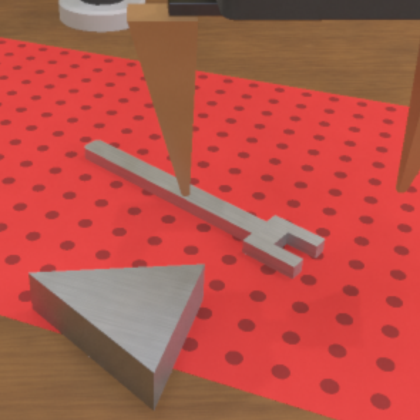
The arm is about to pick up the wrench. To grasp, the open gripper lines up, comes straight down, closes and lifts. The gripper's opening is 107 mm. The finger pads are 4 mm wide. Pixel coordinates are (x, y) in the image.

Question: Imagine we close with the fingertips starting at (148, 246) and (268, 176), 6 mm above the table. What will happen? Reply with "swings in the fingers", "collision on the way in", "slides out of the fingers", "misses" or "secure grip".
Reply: secure grip
